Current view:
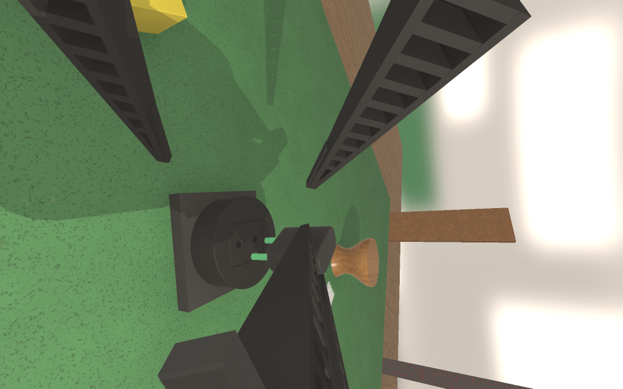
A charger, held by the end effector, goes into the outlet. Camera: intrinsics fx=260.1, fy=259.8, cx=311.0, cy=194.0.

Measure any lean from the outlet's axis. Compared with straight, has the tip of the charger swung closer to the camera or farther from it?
closer

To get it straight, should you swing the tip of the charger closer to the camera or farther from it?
farther

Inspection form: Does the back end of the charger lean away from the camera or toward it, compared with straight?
The back end leans 4° away from the camera.

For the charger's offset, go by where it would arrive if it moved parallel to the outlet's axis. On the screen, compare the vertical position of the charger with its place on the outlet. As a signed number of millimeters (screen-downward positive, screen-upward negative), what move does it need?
-5 mm

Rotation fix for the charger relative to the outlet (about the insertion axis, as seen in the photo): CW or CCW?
CW

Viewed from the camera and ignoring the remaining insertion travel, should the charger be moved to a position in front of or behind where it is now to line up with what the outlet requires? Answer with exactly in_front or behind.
behind

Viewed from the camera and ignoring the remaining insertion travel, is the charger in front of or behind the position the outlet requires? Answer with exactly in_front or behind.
in_front

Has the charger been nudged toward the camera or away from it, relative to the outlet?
Toward it
